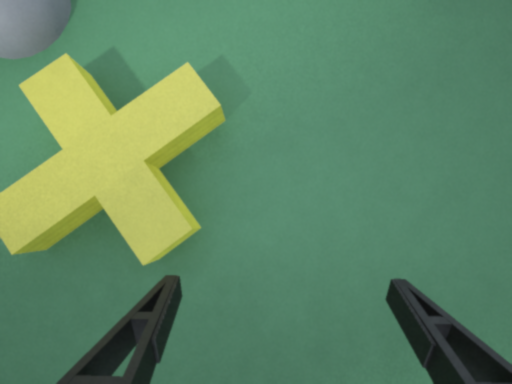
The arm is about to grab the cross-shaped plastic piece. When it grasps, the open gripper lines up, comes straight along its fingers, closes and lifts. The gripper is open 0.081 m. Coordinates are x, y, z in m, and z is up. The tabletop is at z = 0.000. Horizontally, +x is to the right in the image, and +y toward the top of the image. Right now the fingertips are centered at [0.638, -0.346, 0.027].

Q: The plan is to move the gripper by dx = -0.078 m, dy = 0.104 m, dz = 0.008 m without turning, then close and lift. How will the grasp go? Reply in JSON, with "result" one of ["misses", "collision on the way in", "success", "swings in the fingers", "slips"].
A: {"result": "misses"}
